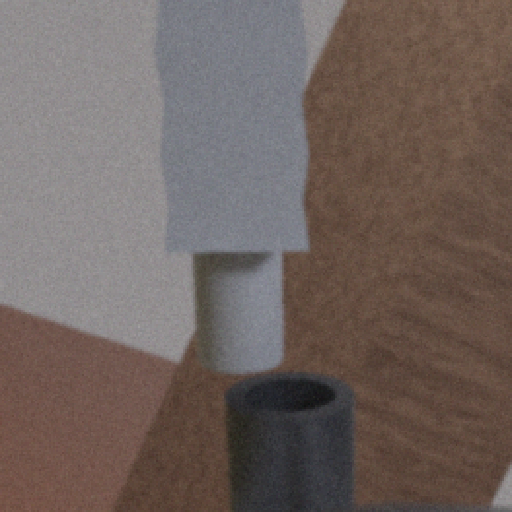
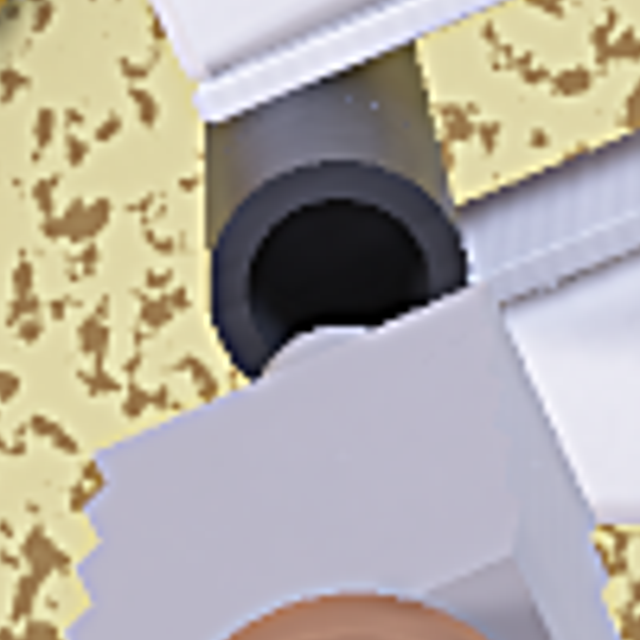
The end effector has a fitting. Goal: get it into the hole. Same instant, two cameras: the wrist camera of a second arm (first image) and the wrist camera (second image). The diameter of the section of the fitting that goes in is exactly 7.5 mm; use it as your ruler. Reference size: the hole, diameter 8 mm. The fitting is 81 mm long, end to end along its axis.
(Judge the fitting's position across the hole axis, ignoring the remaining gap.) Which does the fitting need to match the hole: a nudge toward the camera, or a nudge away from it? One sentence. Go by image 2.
It needs a nudge toward the camera.
